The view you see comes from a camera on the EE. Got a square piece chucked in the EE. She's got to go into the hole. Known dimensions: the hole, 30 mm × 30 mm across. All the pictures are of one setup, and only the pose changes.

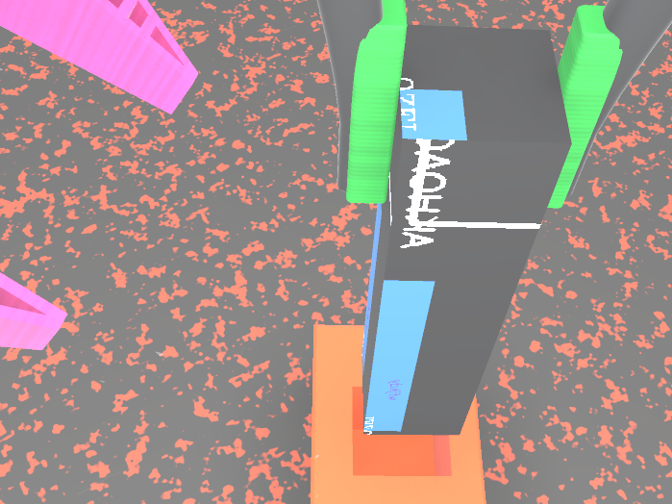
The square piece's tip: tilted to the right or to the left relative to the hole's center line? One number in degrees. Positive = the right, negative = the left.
0
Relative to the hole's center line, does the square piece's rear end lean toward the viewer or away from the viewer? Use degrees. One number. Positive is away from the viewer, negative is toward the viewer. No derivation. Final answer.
0
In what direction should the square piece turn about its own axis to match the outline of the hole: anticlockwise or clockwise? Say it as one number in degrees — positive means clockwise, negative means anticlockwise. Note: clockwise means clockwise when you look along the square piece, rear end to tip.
0
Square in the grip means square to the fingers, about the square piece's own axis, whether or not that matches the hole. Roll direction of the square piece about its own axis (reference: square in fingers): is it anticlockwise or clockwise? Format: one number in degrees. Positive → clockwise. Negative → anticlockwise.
0

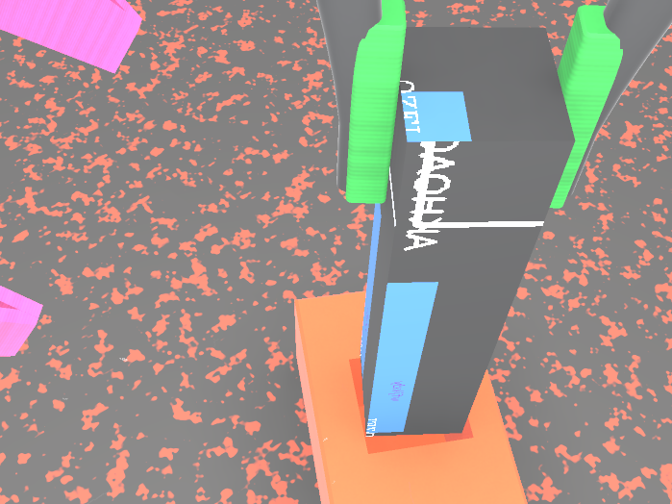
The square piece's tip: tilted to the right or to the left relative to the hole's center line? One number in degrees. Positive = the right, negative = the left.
0
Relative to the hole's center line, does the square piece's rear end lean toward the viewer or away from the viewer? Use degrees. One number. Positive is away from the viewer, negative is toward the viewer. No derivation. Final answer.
0
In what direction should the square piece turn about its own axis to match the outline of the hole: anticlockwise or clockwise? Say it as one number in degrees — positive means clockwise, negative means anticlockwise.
-7
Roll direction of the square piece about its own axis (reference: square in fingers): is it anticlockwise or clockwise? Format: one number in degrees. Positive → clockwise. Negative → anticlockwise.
-3
